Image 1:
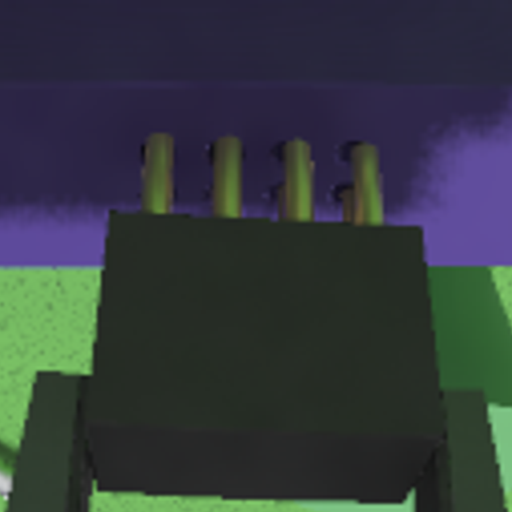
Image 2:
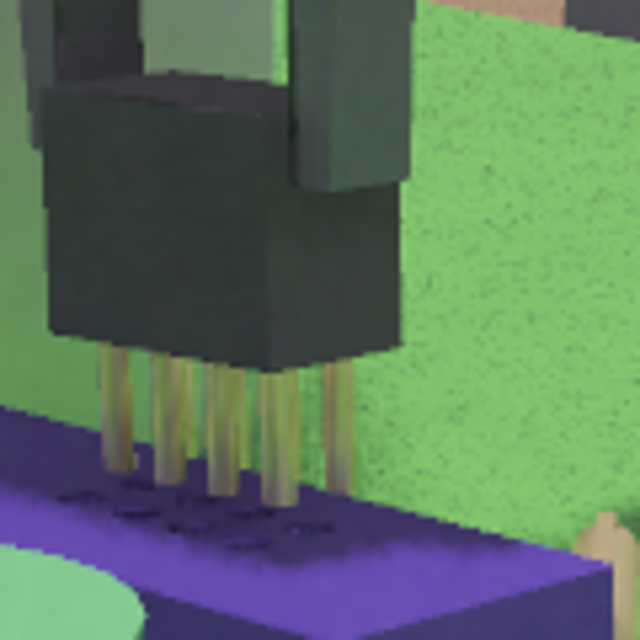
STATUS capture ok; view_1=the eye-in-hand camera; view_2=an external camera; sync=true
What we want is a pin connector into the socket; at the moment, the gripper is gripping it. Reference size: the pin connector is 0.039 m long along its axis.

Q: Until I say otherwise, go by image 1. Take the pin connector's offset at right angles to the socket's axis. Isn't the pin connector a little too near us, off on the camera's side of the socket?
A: Yes

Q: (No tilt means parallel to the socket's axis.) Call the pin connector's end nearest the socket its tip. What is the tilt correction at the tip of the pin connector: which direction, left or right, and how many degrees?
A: Left, 2.6°
